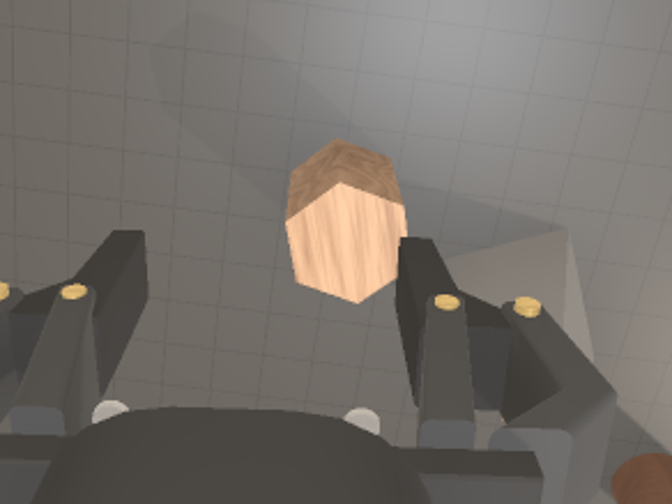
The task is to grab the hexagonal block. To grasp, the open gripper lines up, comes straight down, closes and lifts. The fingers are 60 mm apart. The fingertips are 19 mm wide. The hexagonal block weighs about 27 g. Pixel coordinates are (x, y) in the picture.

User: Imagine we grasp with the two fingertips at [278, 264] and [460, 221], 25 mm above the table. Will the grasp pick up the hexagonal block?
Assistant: Yes.
